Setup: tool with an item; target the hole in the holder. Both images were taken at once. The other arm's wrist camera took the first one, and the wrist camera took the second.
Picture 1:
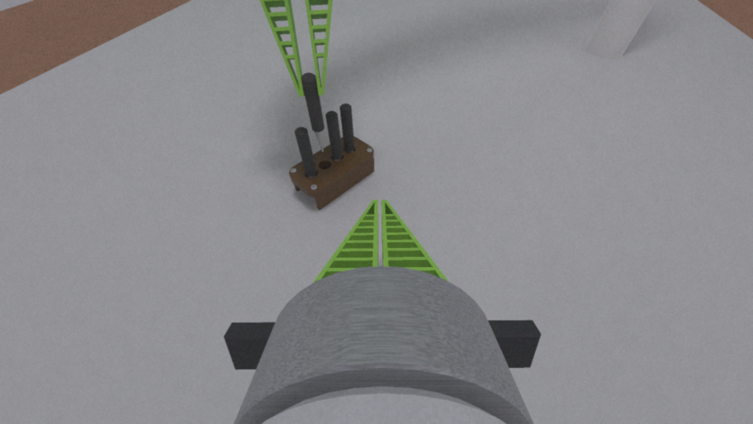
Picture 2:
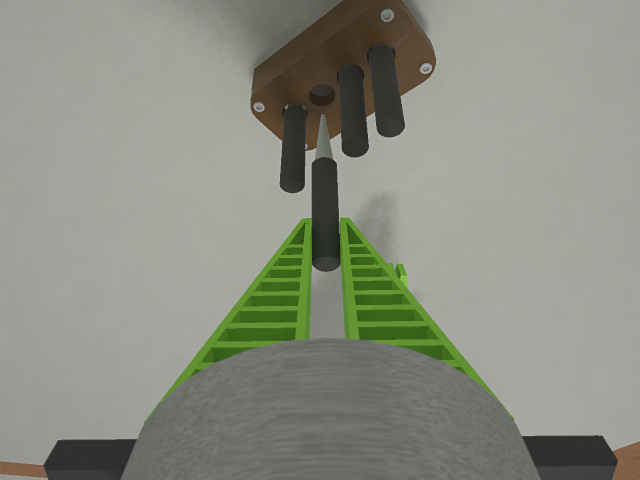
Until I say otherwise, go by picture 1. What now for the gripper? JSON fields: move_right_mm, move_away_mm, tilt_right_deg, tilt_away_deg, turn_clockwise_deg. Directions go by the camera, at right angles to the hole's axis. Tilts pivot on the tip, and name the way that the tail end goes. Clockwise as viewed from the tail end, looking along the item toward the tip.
{"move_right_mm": -0.4, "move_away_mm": -0.8, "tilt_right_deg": 0, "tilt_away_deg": 7, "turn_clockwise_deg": 0}
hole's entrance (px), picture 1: (324, 164)
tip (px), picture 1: (322, 151)
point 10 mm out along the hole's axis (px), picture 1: (323, 155)
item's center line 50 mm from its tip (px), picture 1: (312, 96)
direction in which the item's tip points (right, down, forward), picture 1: [-0.03, 0.52, 0.85]
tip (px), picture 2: (323, 115)
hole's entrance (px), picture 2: (321, 95)
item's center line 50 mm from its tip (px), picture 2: (325, 227)
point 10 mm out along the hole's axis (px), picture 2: (322, 111)
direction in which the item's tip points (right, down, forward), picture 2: [-0.01, -0.86, 0.51]
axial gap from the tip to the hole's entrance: 13.7 mm
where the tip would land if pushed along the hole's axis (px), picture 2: (322, 93)
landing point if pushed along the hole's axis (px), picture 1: (325, 164)

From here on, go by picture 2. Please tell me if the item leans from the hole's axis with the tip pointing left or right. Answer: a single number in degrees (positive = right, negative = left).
-0.6
